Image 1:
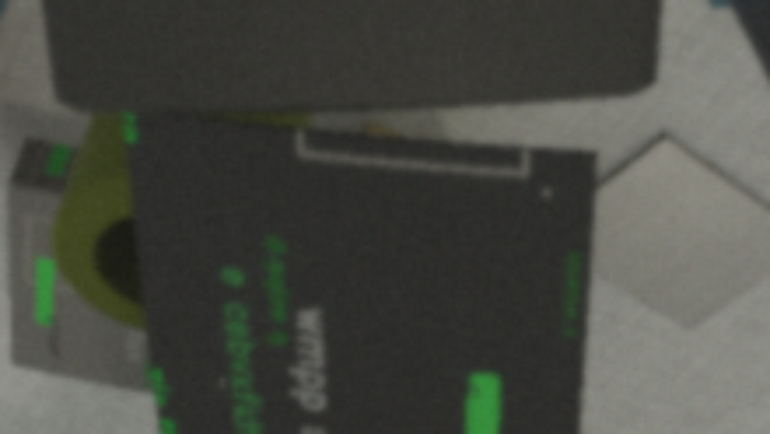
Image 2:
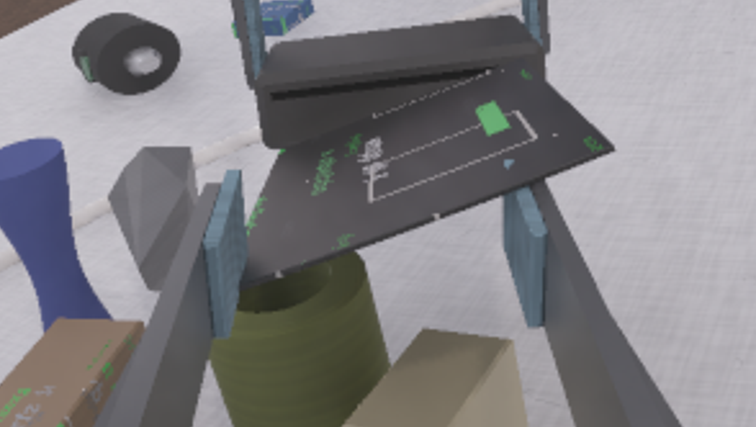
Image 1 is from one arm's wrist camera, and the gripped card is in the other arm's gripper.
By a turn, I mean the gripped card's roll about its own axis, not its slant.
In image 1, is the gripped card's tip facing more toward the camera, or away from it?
toward
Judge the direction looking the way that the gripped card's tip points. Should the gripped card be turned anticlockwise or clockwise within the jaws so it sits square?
clockwise
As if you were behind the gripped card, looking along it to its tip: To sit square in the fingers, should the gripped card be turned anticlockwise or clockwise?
clockwise
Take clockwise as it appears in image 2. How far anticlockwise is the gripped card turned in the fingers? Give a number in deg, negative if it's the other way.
19
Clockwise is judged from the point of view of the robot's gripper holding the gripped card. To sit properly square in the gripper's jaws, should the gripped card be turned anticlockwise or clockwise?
clockwise
